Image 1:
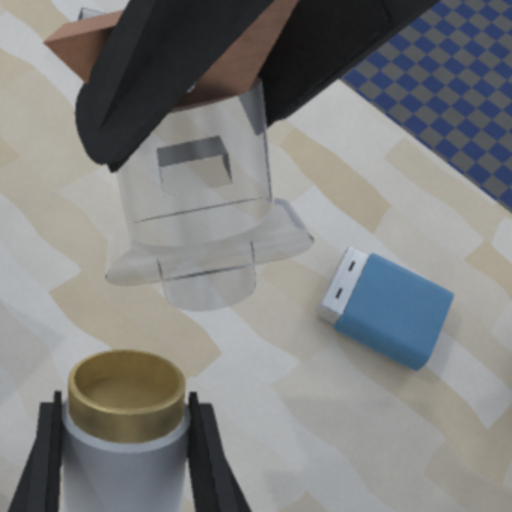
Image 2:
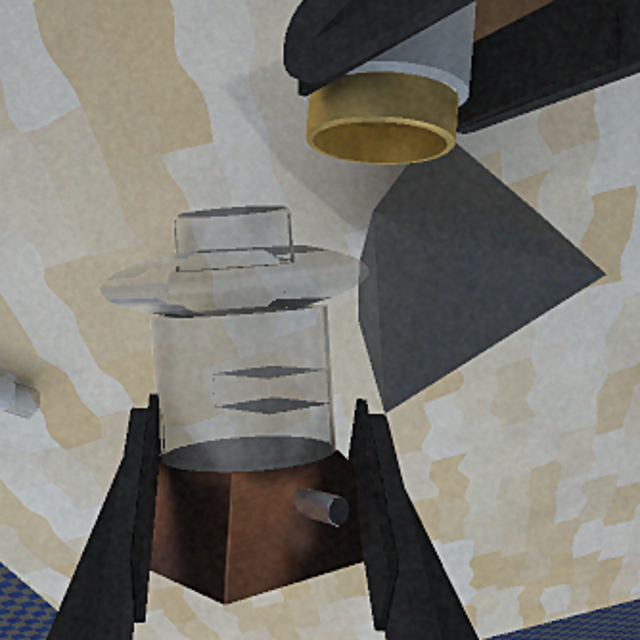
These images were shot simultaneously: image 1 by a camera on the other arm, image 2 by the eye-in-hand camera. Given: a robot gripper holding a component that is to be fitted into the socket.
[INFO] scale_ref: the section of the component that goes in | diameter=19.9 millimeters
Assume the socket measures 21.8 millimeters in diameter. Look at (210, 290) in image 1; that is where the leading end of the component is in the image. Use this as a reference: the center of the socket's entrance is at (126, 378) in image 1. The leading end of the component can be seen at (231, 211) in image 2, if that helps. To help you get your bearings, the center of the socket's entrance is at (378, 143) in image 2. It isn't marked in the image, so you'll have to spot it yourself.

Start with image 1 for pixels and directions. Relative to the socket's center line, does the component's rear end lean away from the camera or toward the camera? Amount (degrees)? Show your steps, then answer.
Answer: If it were straight, the component would be seen about 65° from end-on
It's seen about 65° from end-on
Its rear end leans 65 - 65 = 0°
Final answer: 0 deg
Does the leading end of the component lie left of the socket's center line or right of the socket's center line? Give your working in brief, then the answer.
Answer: Tip at (210, 290), socket at (126, 378)
Gap along the axis ≈ 12.9 mm
Pushed straight in, it lands at (205, 342)
Its miss has a component of 75.7 px right
Scale that way ≈ 4.68 px/mm
Offset = 75.7 / 4.68 = 16.2 mm
Final answer: right
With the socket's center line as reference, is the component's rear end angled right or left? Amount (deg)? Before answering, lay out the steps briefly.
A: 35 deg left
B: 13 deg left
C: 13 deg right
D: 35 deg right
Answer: Tip at (210, 290)
30 mm back along its center line: (189, 153)
If it were straight, that would be at (224, 151)
The difference has a component of 34.6 px left
At about 5.18 px/mm, that's 34.6 / 5.18 = 6.7 mm
Its rear end leans asin(6.7 / 30) = 13° that way, so its tip points right
Final answer: B
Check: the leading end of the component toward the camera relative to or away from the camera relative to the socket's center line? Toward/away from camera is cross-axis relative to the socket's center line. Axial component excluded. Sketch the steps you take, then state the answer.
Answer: Image 1: tip at (210, 290), socket at (126, 378)
Image 2: tip at (231, 211), socket at (378, 143)
Let g be the gap along the axis, d the offset away from image 1's camera, and s the offset to the right in image 1
s ≈ 16.2 mm
In image 1 it looks 19.4 mm out along the axis: 0.84 g + 0.54 d - 0.04 s = 19.4
In image 2 it looks -23.4 mm across the axis (right is positive): -0.74 d - 0.67 s = -23.4
Solving: g = 13.0 mm, d = 17.0 mm
Final answer: away
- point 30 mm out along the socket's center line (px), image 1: (131, 241)
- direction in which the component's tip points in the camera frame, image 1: [0.21, 0.87, 0.44]
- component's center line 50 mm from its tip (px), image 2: (251, 503)
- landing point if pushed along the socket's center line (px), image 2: (238, 137)
